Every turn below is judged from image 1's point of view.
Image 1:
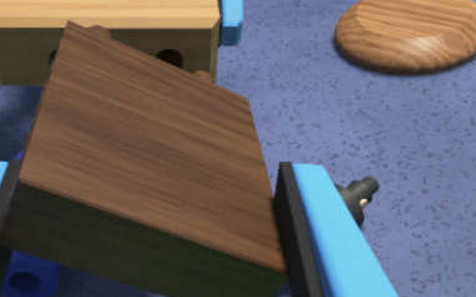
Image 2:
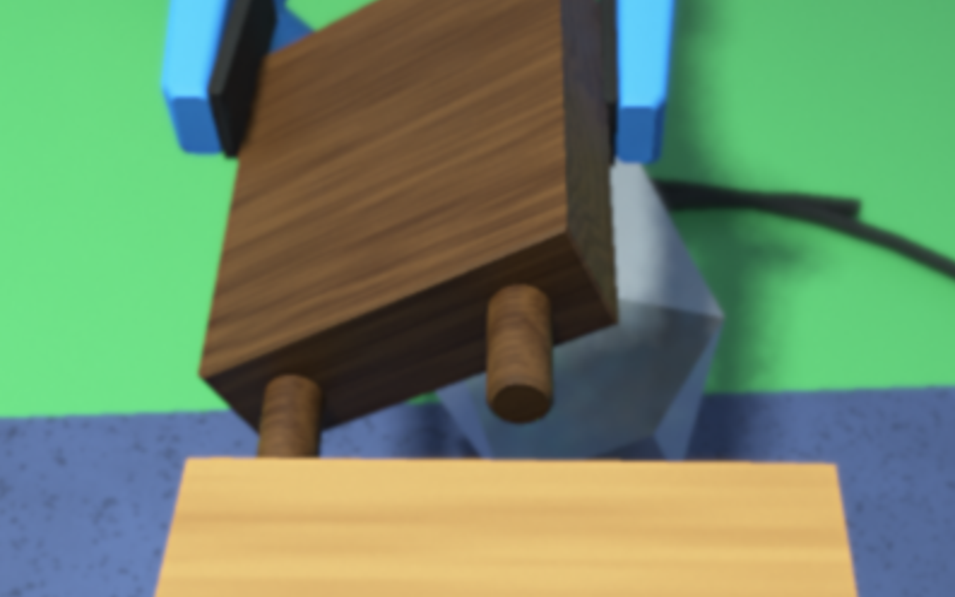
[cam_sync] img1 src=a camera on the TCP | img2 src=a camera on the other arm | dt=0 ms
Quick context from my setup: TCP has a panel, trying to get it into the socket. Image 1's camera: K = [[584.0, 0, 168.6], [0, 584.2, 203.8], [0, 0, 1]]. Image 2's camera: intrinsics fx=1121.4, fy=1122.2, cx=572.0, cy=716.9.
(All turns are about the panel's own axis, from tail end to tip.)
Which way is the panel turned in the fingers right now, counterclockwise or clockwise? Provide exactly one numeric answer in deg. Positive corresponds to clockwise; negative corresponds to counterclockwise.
25
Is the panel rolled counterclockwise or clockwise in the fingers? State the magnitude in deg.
25° clockwise
